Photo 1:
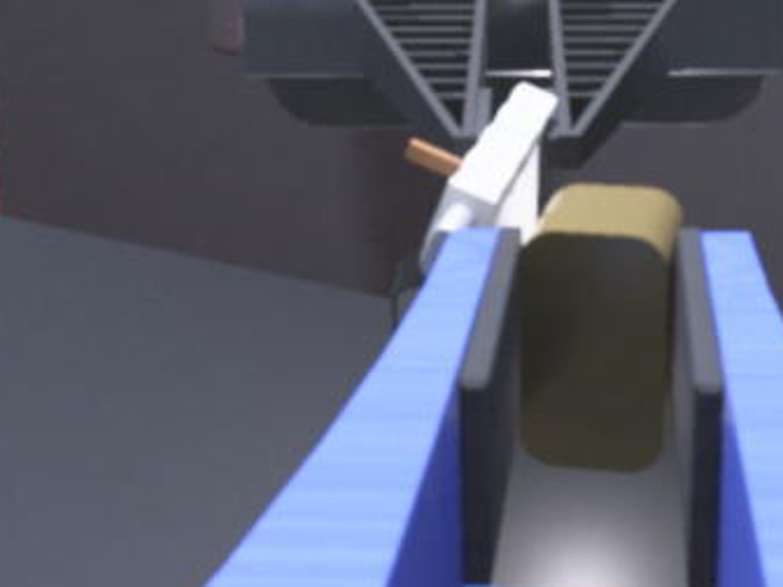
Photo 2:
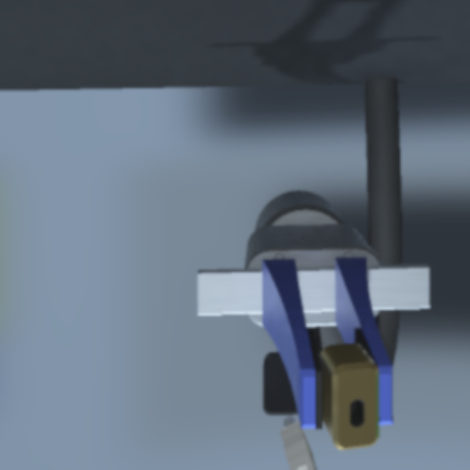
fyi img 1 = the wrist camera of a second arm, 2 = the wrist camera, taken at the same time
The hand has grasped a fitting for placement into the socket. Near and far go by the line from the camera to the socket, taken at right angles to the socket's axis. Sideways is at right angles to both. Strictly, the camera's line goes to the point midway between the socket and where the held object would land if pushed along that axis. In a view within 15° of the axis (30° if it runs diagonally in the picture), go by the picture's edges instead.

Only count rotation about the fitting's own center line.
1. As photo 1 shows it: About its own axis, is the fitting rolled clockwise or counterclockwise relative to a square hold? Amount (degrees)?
Clockwise, 22 deg

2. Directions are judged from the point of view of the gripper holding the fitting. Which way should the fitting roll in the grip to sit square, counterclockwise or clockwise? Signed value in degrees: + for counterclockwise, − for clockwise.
-22
